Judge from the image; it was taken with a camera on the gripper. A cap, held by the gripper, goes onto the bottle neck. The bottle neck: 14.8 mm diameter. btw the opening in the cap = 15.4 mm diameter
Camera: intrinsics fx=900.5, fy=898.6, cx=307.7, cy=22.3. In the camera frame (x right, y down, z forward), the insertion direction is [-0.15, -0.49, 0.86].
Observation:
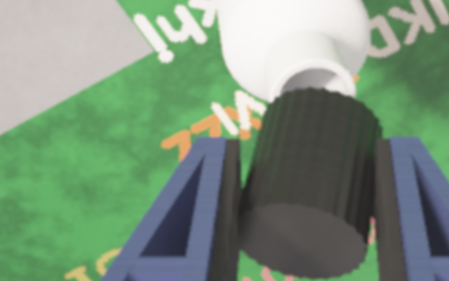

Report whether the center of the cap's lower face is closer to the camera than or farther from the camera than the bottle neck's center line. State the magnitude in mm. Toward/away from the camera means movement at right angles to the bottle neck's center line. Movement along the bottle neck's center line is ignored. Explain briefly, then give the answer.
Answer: Leading end at (322, 128), bottle neck at (313, 97)
Gap along the axis ≈ 6.9 mm
Pushed straight on, it lands at (315, 104)
Its miss has a component of 7.8 px farther from the camera
Scale that way ≈ 4.71 px/mm
Offset = 7.8 / 4.71 = 1.7 mm
=> 1.7 mm farther
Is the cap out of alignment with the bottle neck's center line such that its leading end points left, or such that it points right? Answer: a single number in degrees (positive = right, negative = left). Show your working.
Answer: Leading end at (322, 128)
20 mm back along its center line: (301, 230)
If it were straight, that would be at (345, 208)
The difference has a component of 48.6 px left
At about 6.73 px/mm, that's 48.6 / 6.73 = 7.2 mm
Its rear end leans asin(7.2 / 20) = 21° that way, so its leading end points right
=> 21
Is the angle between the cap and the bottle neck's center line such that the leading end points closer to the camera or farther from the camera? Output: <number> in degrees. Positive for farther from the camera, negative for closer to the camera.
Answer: -10
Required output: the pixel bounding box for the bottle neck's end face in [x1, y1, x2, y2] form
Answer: [270, 60, 355, 131]
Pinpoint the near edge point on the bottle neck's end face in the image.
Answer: (303, 62)
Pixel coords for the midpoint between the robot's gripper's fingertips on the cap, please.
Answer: (308, 175)
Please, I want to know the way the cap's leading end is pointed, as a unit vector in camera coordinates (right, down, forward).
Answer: [0.17, -0.69, 0.70]
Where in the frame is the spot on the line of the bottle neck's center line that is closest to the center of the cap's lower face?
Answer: (320, 120)
